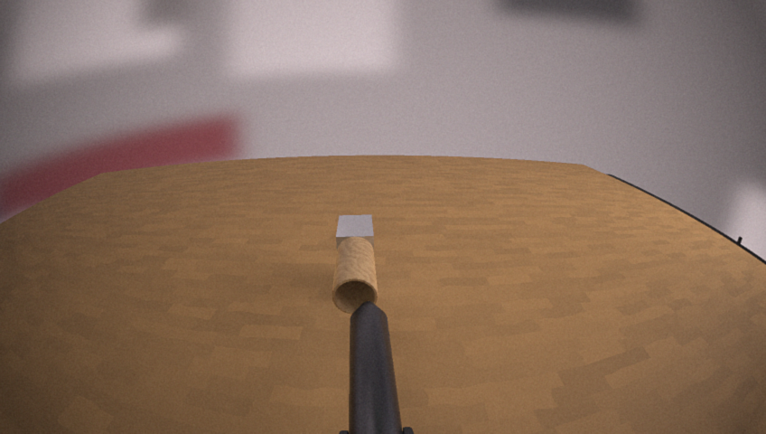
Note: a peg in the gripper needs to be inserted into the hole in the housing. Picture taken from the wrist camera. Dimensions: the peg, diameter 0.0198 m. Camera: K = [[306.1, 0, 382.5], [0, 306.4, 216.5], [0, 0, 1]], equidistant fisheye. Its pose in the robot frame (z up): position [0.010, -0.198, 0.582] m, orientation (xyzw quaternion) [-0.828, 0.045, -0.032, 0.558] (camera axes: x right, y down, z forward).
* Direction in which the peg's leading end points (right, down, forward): [-0.07, -0.38, 0.92]
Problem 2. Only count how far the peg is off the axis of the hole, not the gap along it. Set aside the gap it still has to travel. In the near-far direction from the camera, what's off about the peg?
It's too far from the camera.
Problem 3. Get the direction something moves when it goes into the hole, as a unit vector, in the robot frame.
[0.04, 1.00, 0.00]
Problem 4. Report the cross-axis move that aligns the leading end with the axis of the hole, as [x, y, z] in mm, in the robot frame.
[-7.2, 0.3, 2.2]
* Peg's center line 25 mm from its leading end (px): (369, 338)
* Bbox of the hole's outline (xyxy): [334, 280, 375, 313]
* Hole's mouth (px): (354, 297)
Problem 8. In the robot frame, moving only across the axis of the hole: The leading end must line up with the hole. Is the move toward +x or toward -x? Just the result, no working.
-x
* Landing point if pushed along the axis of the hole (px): (367, 300)
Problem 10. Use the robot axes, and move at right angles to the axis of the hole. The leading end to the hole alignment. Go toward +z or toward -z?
+z
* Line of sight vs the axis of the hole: 37 degrees
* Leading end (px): (368, 306)
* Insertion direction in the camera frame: [-0.07, -0.38, 0.92]
